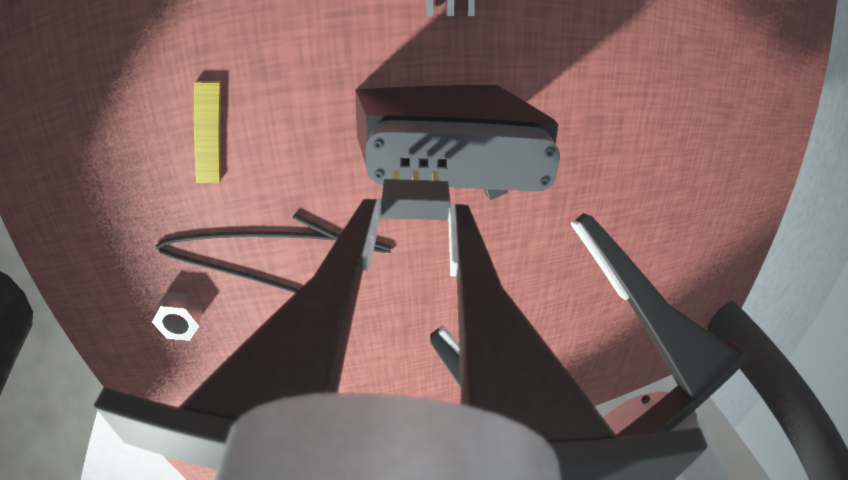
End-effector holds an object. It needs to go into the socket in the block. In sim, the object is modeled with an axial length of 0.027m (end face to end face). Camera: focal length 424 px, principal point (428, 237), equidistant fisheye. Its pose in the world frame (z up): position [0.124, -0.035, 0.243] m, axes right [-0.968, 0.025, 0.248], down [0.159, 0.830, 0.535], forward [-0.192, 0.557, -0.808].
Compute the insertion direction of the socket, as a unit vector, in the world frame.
[-0.28, 0.01, -0.96]

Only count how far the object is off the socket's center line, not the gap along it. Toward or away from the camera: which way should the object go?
Toward the camera
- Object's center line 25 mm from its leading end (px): (415, 206)

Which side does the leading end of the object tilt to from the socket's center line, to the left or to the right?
Left

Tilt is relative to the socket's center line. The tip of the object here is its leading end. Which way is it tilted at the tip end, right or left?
left

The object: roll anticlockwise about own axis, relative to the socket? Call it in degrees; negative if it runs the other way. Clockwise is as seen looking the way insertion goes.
-1.8
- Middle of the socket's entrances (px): (424, 162)

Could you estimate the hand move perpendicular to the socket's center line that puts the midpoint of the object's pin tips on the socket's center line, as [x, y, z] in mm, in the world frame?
[-3.2, -1.7, 0.9]
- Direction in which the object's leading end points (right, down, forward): [-0.02, -0.62, 0.78]
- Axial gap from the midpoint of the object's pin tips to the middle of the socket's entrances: 6.8 mm

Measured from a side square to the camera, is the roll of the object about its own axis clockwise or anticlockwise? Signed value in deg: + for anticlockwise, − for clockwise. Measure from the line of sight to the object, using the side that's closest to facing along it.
-2.1

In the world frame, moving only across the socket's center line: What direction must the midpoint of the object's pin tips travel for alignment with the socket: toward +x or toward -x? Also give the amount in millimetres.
-x, 3.2 mm

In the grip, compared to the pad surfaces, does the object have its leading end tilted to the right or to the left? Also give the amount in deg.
Left, 2.9 degrees

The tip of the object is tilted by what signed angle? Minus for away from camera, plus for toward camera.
+5.2°

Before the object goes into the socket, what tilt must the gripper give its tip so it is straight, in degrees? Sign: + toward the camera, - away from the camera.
-5.2°
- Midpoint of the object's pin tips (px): (415, 173)
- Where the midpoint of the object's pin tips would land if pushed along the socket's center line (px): (416, 166)

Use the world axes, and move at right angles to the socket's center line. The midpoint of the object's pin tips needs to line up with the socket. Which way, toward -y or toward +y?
-y
